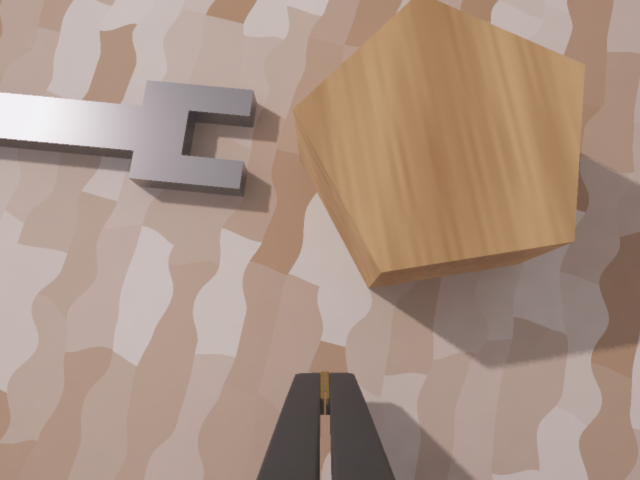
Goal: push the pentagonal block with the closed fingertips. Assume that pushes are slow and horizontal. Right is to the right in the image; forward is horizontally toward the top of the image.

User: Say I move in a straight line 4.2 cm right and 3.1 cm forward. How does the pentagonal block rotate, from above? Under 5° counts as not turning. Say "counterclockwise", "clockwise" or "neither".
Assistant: counterclockwise

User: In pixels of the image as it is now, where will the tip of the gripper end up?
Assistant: (479, 259)

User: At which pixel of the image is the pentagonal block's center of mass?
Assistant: (434, 157)

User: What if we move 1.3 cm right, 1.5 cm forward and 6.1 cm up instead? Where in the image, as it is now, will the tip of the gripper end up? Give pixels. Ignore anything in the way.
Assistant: (416, 304)
